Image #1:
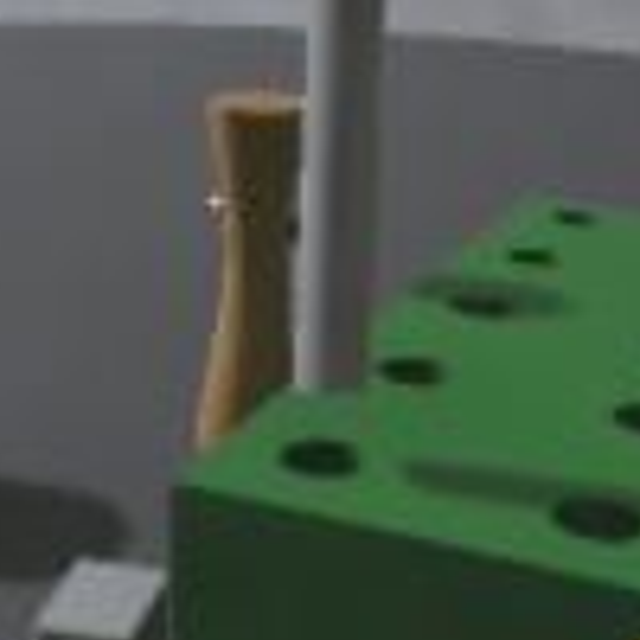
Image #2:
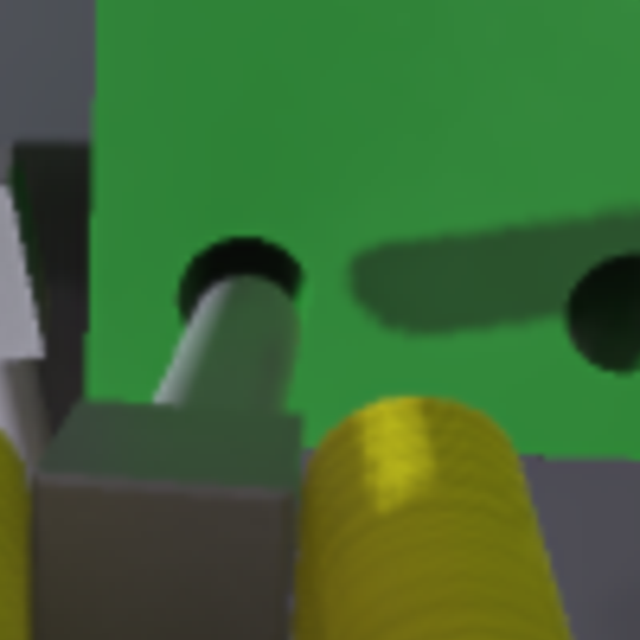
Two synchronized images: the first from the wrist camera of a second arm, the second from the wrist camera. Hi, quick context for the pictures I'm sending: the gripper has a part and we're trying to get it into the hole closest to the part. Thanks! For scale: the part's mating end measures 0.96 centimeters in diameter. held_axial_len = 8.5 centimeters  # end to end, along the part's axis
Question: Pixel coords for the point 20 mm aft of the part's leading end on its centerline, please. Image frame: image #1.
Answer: (338,232)
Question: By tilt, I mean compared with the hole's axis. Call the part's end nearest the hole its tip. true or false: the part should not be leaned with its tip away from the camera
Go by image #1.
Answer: false
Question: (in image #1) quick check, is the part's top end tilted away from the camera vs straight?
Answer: yes
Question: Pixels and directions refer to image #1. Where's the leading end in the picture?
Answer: (331,389)
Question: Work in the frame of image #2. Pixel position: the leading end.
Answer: (247,329)
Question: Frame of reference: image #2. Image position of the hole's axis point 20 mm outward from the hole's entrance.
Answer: (250,391)
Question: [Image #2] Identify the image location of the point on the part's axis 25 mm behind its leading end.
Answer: (229,385)
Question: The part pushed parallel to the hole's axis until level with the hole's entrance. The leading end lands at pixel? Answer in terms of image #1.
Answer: (327,455)
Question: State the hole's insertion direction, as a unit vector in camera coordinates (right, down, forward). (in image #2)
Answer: [0.03, -0.45, 0.89]
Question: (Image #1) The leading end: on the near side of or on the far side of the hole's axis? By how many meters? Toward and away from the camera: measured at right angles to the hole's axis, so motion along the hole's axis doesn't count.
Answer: 0.0009 m to the far side
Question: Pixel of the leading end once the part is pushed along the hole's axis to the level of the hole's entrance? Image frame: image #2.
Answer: (244,288)
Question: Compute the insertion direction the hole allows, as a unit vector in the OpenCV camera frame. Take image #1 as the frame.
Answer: [-0.03, 0.85, 0.52]
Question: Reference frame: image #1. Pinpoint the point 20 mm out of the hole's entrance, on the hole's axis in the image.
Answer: (332,311)
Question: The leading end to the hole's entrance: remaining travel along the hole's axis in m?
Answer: 0.0093 m
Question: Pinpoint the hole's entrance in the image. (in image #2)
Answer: (243,297)
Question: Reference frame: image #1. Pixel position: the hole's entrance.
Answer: (324,458)
